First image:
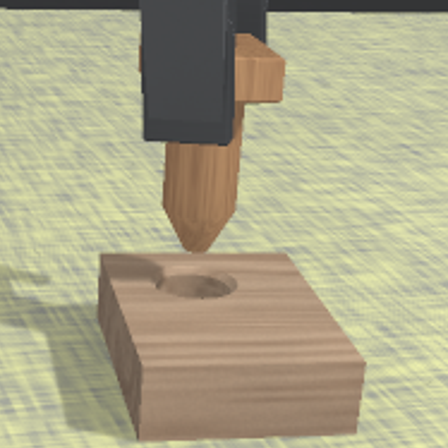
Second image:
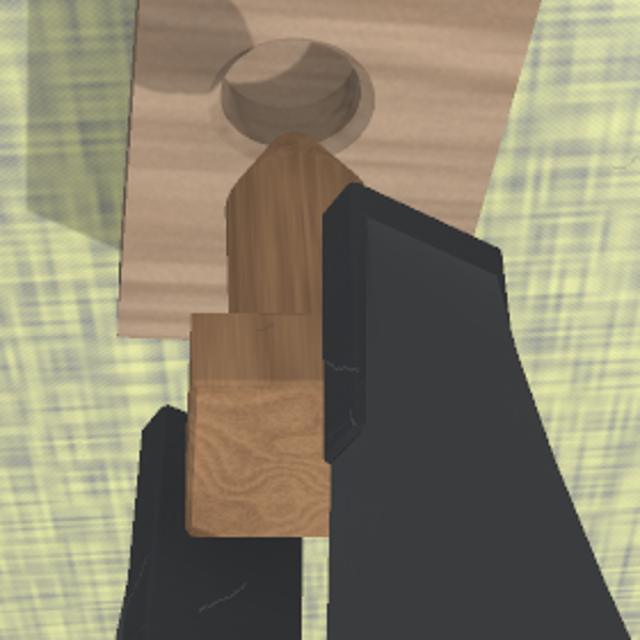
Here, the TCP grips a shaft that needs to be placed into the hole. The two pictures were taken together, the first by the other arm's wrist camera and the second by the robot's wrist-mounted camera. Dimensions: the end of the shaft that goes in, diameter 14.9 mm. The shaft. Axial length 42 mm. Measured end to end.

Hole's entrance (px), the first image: [193, 281]
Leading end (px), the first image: [195, 248]
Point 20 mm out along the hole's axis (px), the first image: [200, 189]
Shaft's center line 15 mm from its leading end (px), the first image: [201, 177]
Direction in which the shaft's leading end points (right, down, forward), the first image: [-0.07, 0.91, 0.41]
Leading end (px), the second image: [293, 149]
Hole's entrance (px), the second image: [291, 104]
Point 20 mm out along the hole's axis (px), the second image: [301, 234]
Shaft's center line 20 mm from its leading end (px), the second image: [303, 288]
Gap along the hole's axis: 7.4 mm
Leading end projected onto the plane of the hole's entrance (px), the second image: [290, 104]
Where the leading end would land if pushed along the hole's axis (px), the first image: [193, 281]
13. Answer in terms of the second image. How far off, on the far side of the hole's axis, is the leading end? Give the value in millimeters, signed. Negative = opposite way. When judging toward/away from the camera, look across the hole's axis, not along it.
0.0
